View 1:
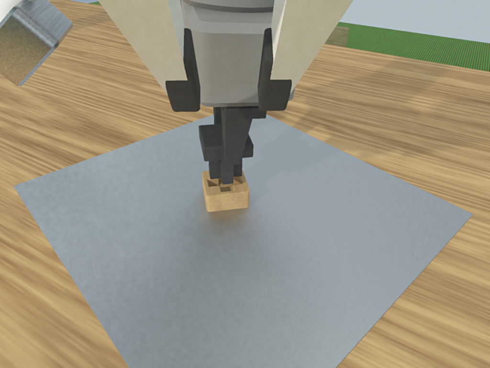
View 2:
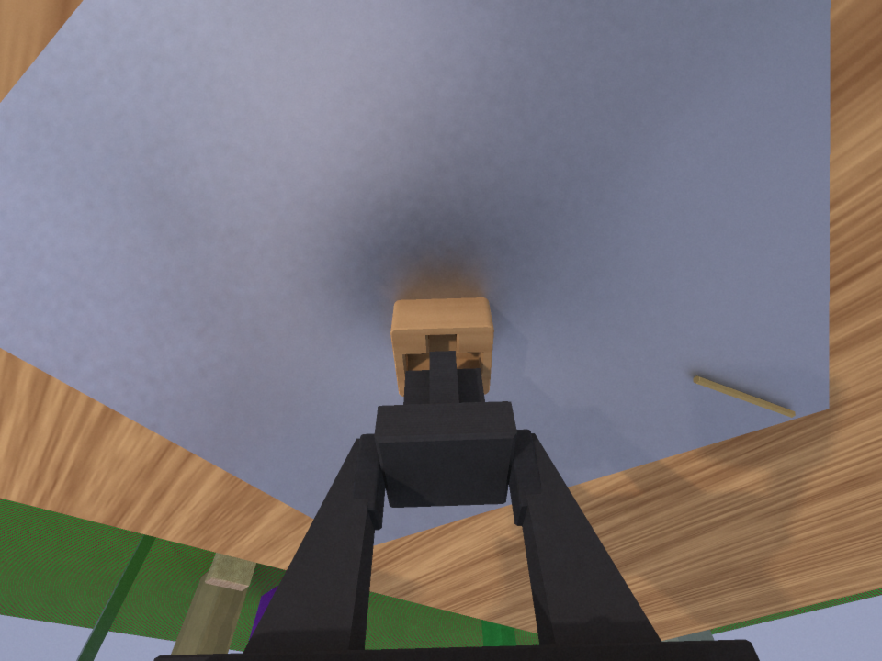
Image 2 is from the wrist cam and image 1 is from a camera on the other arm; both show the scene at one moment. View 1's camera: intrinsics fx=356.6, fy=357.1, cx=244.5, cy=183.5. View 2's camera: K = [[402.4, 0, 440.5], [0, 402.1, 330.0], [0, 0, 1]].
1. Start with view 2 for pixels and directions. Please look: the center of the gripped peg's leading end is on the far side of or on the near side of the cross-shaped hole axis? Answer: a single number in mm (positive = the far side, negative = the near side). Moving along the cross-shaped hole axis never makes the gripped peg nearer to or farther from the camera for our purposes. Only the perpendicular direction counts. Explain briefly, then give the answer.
View 2: leading end at (443, 378), cross-shaped hole at (443, 364)
View 1: leading end at (225, 174), cross-shaped hole at (224, 180)
Let g be the gap along the axis, d the offset away from view 2's camera, and s the offset to the right in view 2
s ≈ -0.1 mm
In view 2 it looks 4.3 mm out along the axis: 0.71 g + 0.71 d = 4.3
In view 1 it looks 0.5 mm across the axis (right is positive): 0.99 d - 0.15 s = 0.5
Solving: g = 5.6 mm, d = 0.5 mm
Answer: +0.5
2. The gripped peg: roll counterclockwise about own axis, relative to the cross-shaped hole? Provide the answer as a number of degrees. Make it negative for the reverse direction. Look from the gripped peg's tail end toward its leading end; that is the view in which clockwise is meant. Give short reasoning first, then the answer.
Across its leading end, its midline runs from (406, 379) to (480, 376)
Matched to the cross-shaped hole, that would run from (406, 379) to (480, 376)
So it's rolled about 0°
Answer: 0
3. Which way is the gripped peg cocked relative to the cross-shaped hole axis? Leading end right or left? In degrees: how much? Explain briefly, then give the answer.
Leading end at (443, 378)
30 mm back along its center line: (446, 460)
If it were straight, that would be at (445, 460)
The difference has a component of 0.7 px right
At about 3.76 px/mm, that's 0.7 / 3.76 = 0.2 mm
Its tail end leans asin(0.2 / 30) = 0° that way
Answer: 0°
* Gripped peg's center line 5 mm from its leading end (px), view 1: (225, 169)
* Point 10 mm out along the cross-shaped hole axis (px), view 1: (224, 170)
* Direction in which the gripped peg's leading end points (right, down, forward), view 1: [-0.02, 0.80, 0.59]
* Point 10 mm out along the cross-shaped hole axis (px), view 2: (443, 387)
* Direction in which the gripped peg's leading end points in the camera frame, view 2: [-0.02, -0.64, 0.77]
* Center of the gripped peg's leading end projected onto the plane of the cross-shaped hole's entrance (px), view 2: (442, 365)
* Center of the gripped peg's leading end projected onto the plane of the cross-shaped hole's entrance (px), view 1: (225, 180)
